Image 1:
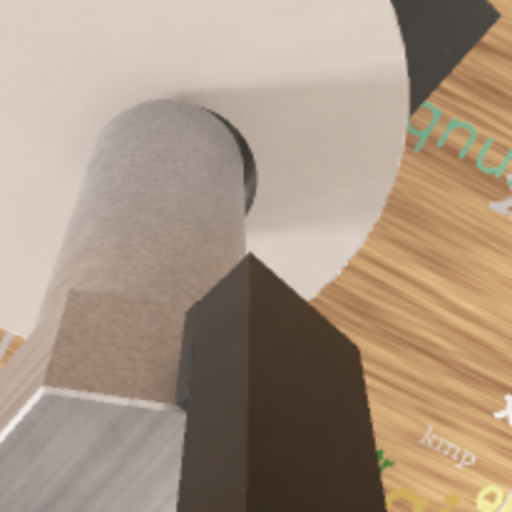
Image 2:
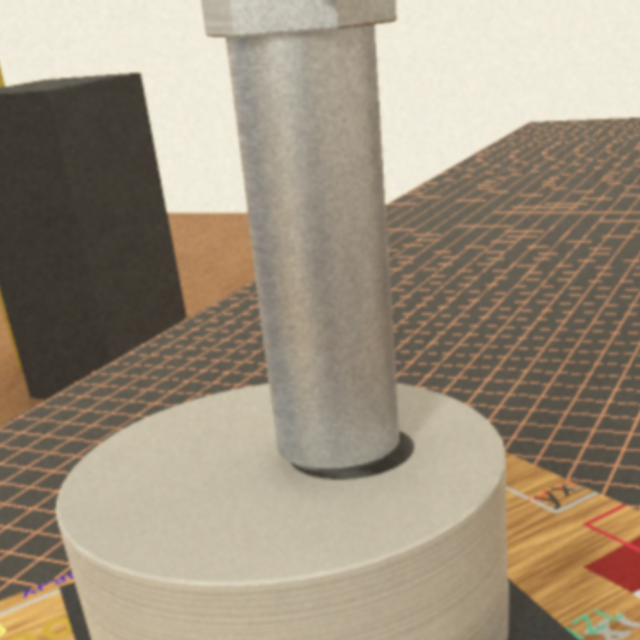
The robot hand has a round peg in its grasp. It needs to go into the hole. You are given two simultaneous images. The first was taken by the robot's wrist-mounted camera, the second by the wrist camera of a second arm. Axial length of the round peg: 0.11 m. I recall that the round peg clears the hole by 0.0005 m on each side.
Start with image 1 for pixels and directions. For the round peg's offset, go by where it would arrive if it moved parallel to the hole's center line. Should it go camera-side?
No.
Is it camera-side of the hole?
Yes.
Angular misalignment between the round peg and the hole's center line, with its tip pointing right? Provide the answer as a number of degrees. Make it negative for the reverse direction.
-1
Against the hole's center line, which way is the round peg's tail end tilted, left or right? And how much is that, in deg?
1° right
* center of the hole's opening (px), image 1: [178, 179]
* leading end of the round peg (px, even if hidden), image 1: [166, 170]
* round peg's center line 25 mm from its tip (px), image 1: [159, 221]
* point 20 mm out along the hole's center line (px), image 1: [172, 218]
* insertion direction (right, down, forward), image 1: [0.00, -0.26, 0.97]
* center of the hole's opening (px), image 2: [352, 450]
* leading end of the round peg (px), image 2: [338, 448]
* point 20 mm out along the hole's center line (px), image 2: [343, 370]
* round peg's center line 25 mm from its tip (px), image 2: [329, 344]
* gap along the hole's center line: 1.4 mm
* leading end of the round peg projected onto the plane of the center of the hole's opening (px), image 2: [339, 453]
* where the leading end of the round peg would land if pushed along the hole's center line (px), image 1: [167, 167]
